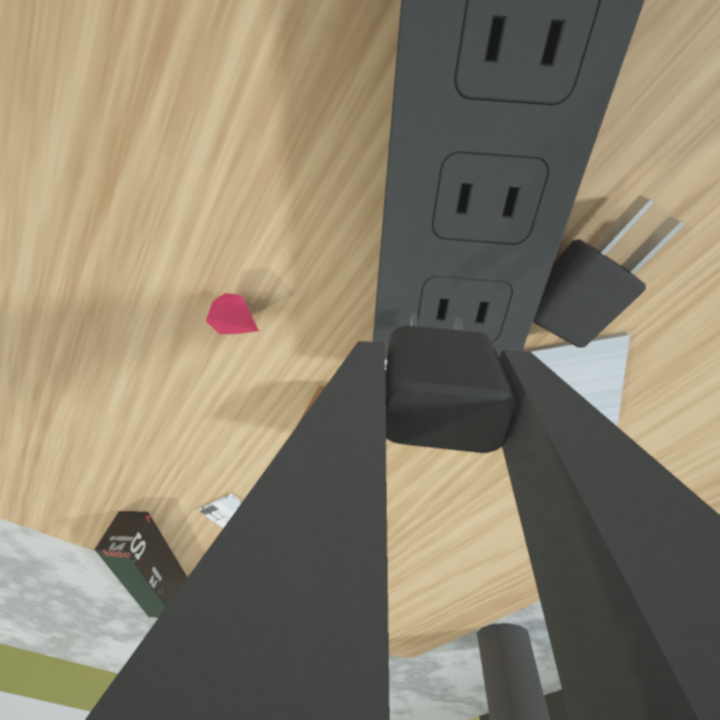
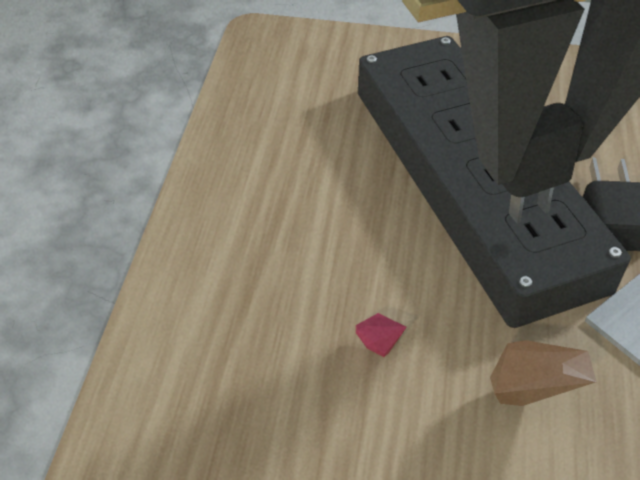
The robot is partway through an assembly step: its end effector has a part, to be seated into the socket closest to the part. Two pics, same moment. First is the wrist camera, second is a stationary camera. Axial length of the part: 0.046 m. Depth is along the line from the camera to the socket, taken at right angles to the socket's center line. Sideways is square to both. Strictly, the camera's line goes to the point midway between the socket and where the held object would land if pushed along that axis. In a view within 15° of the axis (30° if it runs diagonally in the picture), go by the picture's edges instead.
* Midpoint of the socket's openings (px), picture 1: (462, 311)
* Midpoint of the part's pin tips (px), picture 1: (434, 324)
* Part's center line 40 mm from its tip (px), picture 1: (444, 404)
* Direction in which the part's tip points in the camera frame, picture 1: [0.10, -0.51, 0.85]
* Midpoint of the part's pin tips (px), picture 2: (528, 213)
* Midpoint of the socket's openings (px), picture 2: (545, 225)
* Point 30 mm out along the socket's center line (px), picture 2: (561, 172)
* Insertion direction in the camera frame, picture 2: [0.00, 0.65, 0.76]
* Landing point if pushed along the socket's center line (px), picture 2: (523, 231)
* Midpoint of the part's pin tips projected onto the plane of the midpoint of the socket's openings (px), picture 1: (431, 308)
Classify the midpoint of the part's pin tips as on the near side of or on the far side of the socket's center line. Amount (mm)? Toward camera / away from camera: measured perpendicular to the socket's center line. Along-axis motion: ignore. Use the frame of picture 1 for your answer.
Near side, 4.0 mm
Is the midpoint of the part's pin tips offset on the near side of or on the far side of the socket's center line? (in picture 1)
Near side
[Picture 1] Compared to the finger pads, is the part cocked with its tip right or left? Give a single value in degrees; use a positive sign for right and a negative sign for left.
+4
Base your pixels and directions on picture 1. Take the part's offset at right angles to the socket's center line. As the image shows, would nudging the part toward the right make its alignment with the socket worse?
No
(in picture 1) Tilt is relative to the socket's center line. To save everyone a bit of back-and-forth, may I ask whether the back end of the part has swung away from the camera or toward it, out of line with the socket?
Toward
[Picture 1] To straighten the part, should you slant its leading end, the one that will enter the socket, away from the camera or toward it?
toward
